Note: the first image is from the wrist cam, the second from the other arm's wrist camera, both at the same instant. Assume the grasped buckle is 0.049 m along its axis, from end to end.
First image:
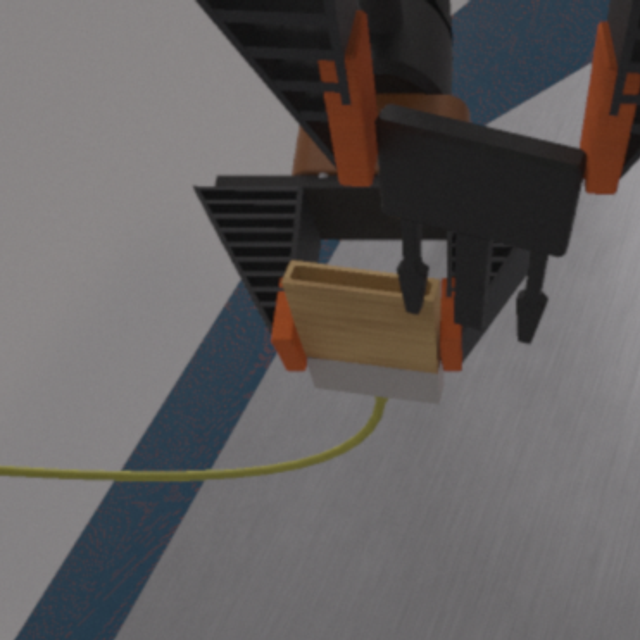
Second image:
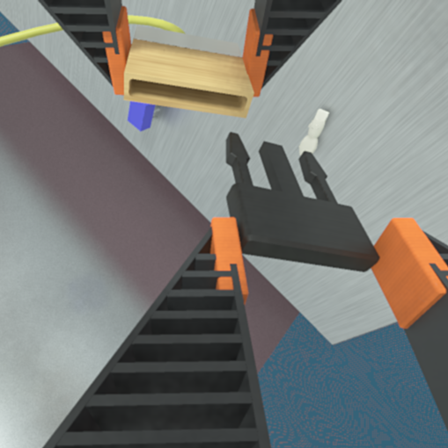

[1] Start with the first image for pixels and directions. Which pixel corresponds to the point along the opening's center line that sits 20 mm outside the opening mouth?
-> (349, 216)

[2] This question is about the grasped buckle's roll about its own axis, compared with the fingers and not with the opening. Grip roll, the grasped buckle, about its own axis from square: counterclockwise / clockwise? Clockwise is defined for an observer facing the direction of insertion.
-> Clockwise

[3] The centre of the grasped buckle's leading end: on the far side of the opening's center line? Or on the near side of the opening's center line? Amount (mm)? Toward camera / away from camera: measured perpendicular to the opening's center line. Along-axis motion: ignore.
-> 20 mm to the near side

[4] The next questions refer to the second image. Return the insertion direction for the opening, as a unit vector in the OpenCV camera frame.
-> [-0.02, -0.75, 0.66]

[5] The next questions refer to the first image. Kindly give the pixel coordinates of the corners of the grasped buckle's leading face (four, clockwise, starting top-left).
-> (410, 300), (534, 332), (530, 345), (404, 312)

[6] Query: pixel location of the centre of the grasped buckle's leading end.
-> (469, 322)

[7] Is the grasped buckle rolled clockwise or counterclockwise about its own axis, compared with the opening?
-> Clockwise

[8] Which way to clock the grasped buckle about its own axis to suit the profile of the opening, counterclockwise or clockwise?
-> Counterclockwise

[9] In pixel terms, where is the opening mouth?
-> (361, 280)

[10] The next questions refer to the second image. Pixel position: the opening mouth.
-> (188, 96)

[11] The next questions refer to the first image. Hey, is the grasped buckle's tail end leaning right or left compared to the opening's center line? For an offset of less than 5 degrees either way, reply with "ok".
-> ok

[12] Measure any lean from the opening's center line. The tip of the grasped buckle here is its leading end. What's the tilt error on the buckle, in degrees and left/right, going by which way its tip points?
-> 2° left

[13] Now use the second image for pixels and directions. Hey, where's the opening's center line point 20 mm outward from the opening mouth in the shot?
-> (190, 129)

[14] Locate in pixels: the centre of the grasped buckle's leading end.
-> (269, 147)

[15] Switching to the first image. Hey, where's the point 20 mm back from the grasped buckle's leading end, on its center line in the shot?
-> (473, 259)

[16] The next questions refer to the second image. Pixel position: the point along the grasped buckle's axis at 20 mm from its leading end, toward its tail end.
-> (283, 183)

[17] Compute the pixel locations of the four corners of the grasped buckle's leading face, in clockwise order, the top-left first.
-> (229, 131), (312, 152), (306, 162), (224, 142)

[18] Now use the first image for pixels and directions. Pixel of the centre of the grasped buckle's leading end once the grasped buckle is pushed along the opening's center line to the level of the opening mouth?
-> (469, 329)

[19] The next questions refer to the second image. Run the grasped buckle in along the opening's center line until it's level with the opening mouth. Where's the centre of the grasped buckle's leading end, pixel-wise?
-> (268, 143)

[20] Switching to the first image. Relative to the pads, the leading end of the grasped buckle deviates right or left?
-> Left

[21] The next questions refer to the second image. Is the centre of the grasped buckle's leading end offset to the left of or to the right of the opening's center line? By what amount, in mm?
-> 23 mm right

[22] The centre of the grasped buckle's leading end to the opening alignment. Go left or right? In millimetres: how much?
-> 23 mm left
